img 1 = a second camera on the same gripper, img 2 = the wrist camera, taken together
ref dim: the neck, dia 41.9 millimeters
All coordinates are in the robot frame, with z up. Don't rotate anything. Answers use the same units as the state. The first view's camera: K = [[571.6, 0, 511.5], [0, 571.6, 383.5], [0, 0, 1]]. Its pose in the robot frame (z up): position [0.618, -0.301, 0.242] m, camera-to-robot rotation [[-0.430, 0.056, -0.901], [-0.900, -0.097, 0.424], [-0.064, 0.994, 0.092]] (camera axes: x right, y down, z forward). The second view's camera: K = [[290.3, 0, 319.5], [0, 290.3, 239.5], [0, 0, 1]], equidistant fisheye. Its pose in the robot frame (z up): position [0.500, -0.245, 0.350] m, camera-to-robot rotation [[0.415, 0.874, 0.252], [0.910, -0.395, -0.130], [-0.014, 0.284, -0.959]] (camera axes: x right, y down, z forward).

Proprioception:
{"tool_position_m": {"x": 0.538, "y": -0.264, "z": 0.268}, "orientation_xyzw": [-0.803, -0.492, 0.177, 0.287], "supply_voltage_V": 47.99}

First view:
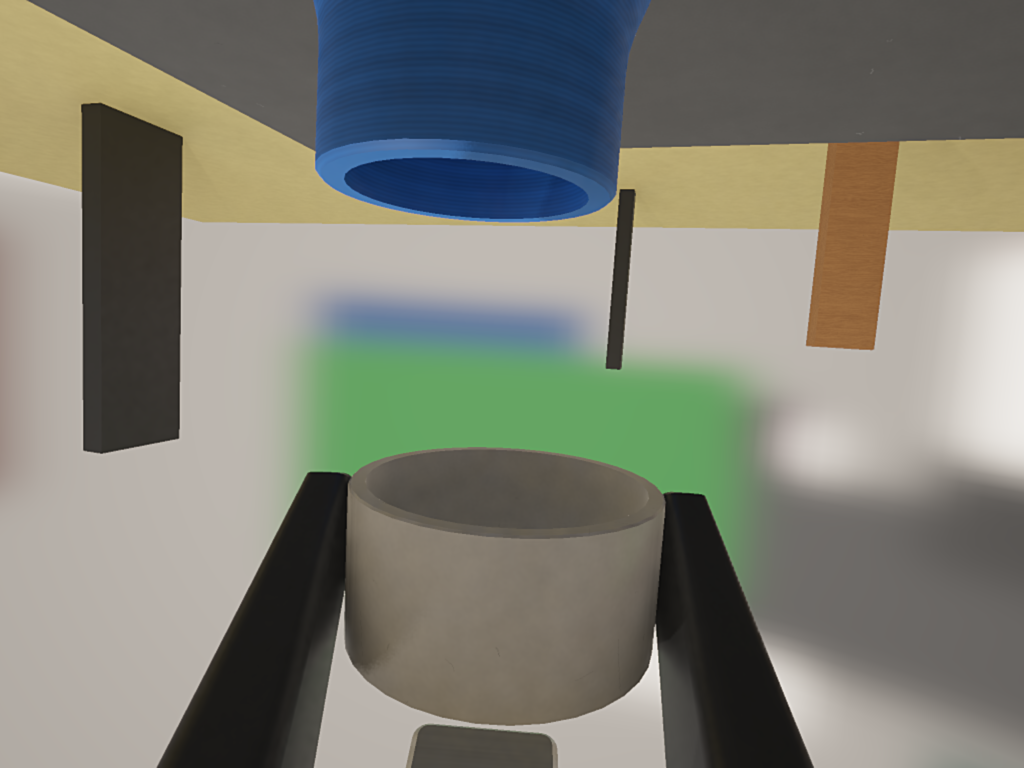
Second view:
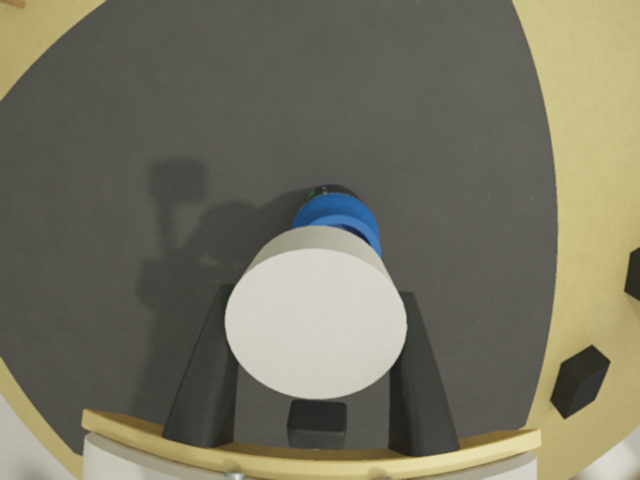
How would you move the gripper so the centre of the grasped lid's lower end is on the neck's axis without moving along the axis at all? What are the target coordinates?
{"x": 0.544, "y": -0.258, "z": 0.268}
